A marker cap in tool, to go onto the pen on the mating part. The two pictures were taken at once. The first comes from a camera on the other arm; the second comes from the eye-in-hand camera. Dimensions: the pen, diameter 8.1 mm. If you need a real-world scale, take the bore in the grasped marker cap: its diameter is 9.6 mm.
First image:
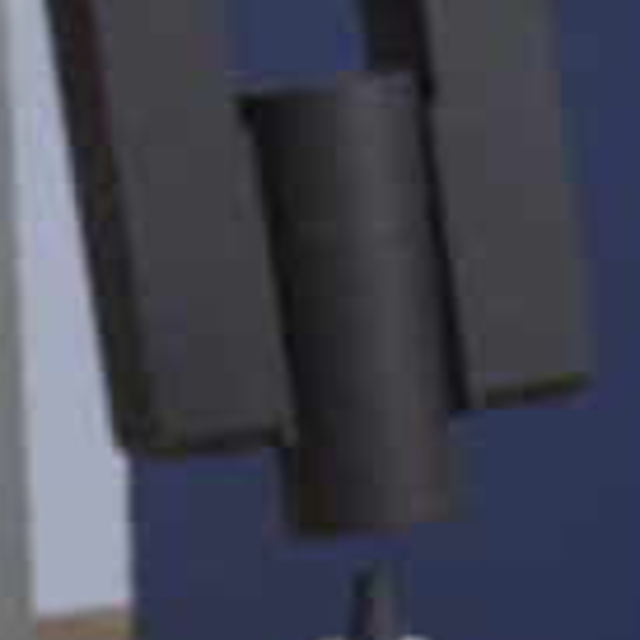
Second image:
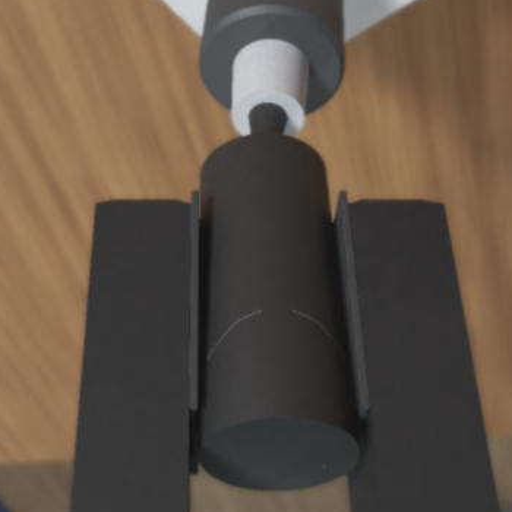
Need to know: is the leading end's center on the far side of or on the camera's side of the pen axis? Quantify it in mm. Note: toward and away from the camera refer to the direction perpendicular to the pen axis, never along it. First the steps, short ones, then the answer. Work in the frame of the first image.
The first image: leading end at (372, 523), pen at (371, 571)
The second image: leading end at (262, 175), pen at (265, 152)
Let g be the gap along the axis, d the offset away from the first image's camera, and s the offset to the right in the first image
s ≈ 0.1 mm
In the first image it looks 3.2 mm out along the axis: 0.98 g + 0.18 d = 3.2
In the second image it looks 2.2 mm out along the axis: 0.68 g + 0.7 d - 0.21 s = 2.2
Solving: g = 3.3 mm, d = 0.0 mm
Answer: 0.0 mm
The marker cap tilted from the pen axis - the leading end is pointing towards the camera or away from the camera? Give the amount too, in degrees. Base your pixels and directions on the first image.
1° towards
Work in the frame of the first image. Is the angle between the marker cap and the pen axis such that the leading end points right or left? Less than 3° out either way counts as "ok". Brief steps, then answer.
Leading end at (372, 523)
20 mm back along its center line: (336, 216)
If it were straight, that would be at (367, 214)
The difference has a component of 31.2 px left
At about 15.35 px/mm, that's 31.2 / 15.35 = 2.0 mm
Its rear end leans asin(2.0 / 20) = 6° that way, so its leading end points right
Answer: Right
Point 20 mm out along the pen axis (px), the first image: (367, 265)
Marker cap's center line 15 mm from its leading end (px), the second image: (270, 306)
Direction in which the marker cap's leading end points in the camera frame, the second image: [0.00, -0.74, 0.68]
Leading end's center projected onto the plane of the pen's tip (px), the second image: (264, 152)
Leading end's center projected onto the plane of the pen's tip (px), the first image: (373, 571)
